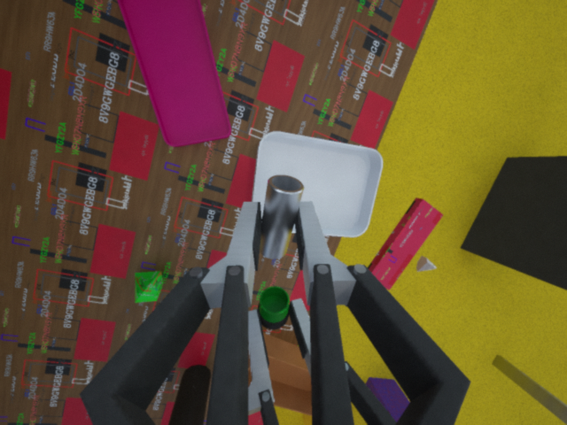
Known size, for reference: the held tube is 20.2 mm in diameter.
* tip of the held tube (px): [272, 247]
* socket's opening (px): [274, 299]
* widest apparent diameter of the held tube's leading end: 29 px
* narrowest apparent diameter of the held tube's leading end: 22 px
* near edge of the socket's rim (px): [273, 312]
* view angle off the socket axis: 30 degrees
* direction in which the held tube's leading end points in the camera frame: [-0.18, 0.79, 0.59]
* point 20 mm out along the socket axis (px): [276, 284]
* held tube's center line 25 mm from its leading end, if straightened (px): [274, 219]
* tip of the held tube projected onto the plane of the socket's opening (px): [269, 291]

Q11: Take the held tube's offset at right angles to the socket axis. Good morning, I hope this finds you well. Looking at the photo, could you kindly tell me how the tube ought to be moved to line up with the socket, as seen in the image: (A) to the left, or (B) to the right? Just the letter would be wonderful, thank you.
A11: B

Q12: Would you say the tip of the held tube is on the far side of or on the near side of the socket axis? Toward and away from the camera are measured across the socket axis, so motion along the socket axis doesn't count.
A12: far side

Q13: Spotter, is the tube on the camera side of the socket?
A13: No

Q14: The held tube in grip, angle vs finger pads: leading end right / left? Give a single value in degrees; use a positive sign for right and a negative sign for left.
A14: -10

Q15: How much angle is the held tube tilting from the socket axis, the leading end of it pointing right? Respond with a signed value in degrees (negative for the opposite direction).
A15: -5
